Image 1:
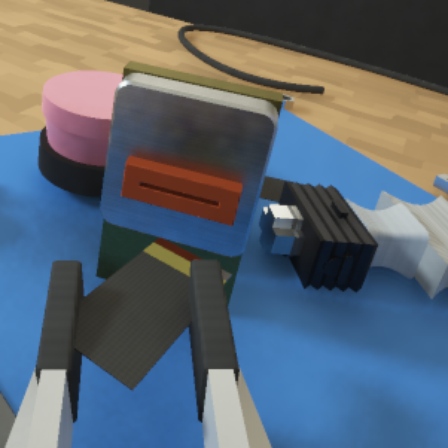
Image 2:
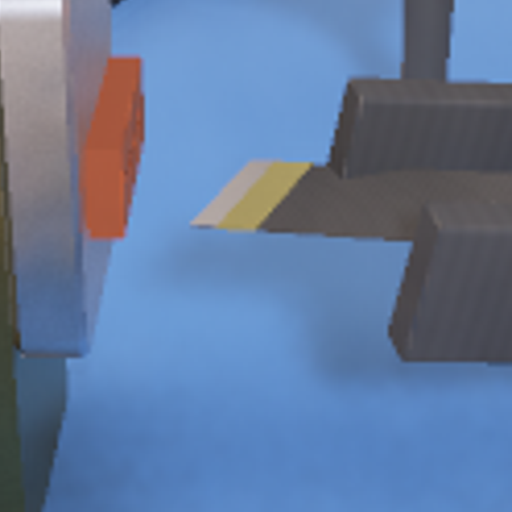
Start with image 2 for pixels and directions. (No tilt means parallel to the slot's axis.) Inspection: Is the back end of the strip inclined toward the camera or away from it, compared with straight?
The back end is inclined 20.0° toward the camera.
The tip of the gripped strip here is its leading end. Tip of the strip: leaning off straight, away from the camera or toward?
Away
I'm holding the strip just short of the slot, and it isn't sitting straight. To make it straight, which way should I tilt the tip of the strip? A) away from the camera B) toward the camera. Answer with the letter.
B
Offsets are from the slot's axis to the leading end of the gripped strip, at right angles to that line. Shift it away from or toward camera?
Toward
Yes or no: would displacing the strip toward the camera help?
Yes
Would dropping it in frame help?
No
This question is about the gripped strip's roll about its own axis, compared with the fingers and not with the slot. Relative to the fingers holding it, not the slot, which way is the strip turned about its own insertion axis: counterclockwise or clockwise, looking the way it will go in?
Clockwise
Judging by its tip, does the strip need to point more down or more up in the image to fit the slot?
down
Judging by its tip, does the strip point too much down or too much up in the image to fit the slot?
up
